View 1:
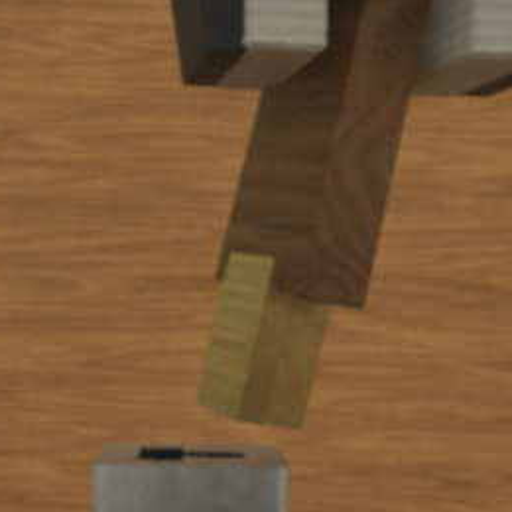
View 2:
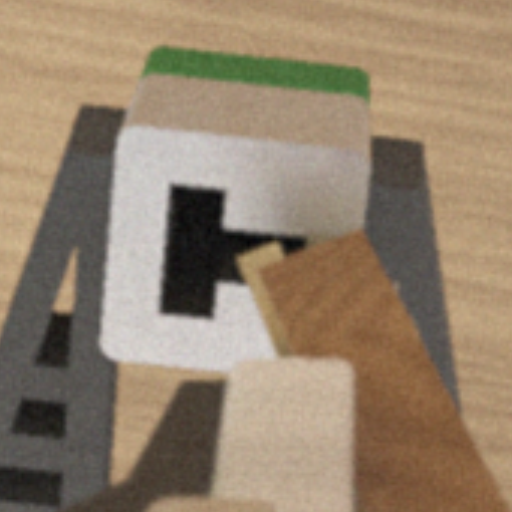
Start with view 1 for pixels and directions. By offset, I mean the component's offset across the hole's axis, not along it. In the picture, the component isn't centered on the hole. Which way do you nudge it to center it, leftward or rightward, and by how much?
Leftward, 6.4 mm
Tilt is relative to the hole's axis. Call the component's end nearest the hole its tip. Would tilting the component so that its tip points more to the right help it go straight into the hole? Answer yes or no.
yes
